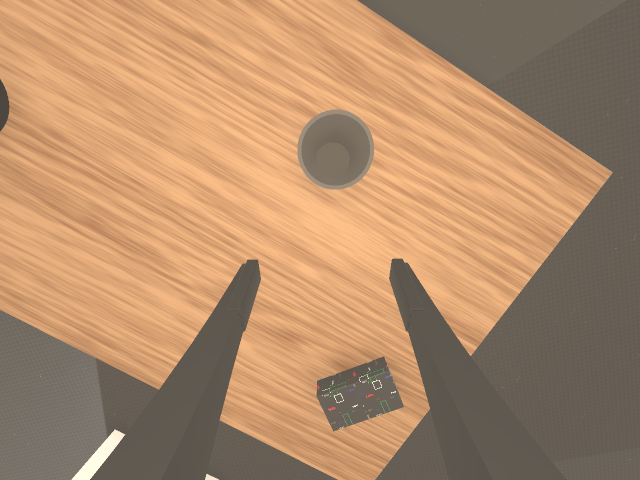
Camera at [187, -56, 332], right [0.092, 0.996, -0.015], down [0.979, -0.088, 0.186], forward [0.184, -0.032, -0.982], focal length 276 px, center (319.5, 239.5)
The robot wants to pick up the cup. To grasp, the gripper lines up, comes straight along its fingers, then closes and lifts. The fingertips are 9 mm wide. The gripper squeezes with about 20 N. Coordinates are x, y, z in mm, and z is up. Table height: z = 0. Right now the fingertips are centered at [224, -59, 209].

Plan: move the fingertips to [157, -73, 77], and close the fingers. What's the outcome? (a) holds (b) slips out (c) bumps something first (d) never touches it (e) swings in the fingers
a

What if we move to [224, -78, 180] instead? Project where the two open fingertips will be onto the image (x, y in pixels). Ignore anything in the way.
[239, 258] and [345, 258]

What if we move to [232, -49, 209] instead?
[284, 284] and [413, 284]
